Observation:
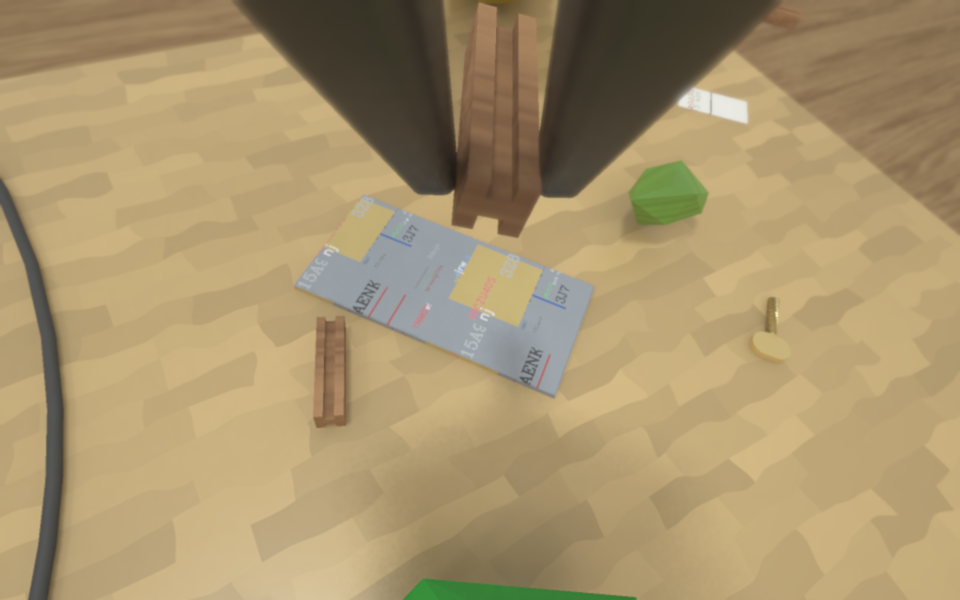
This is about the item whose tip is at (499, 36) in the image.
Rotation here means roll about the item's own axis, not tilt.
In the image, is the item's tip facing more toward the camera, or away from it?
away
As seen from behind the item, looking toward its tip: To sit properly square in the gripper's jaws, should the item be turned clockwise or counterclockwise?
counterclockwise
